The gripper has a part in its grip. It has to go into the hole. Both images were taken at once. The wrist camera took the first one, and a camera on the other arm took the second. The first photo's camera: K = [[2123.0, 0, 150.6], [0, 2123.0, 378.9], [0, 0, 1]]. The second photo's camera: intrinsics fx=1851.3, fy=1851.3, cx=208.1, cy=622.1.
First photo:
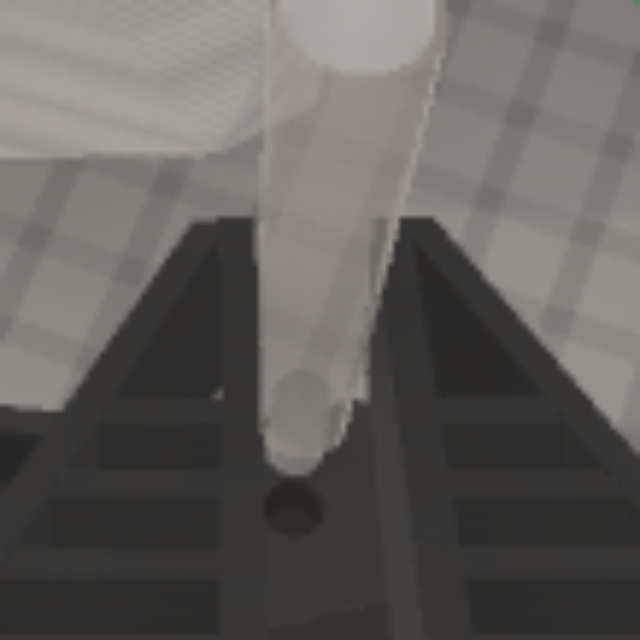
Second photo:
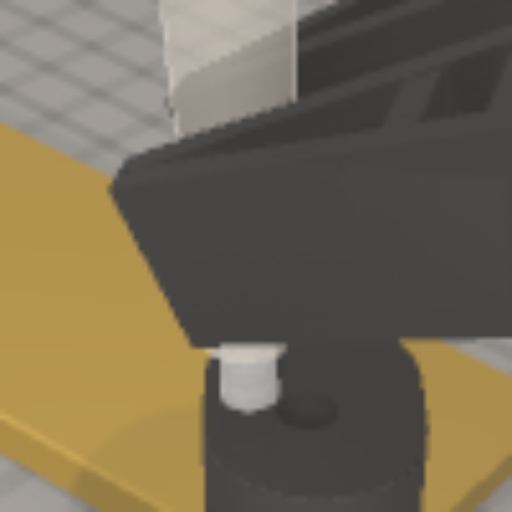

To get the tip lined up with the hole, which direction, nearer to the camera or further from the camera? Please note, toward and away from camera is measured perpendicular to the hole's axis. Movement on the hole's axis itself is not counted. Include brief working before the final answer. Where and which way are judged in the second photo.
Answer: The second photo: tip at (249, 396), hole at (307, 410)
The first photo: tip at (294, 451), hole at (293, 508)
Let g be the gap along the axis, d the offset away from the second photo's camera, and s the offset to the right in the second photo
s ≈ -4.3 mm
In the second photo it looks 0.9 mm out along the axis: 0.8 g + 0.6 d + 0.01 s = 0.9
In the first photo it looks -0.3 mm across the axis (right is positive): 0.94 d + 0.34 s = -0.3
Solving: g = 0.3 mm, d = 1.2 mm
Answer: nearer
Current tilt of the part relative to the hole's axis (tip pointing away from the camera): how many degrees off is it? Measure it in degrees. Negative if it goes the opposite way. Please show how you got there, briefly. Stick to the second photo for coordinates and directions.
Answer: If it were straight, the part would be seen about 54° from end-on
It's seen about 57° from end-on
Its rear end leans 57 - 54 = 3° further from the camera, so its tip points nearer to the camera
Answer: -3
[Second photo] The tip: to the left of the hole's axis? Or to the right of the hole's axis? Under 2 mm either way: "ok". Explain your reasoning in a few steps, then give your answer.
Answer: Tip at (249, 396), hole at (307, 410)
Gap along the axis ≈ 0.3 mm
Pushed straight in, it lands at (249, 399)
Its miss has a component of 58.1 px to the left
Scale that way ≈ 13.65 px/mm
Offset = 58.1 / 13.65 = 4.3 mm
Answer: left
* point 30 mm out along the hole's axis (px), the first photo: (308, 299)
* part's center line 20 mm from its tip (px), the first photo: (317, 298)
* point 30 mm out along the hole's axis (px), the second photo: (321, 20)
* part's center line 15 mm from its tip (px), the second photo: (239, 210)
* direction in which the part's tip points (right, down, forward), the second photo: [0.06, 0.77, 0.64]
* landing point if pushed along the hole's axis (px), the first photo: (294, 453)
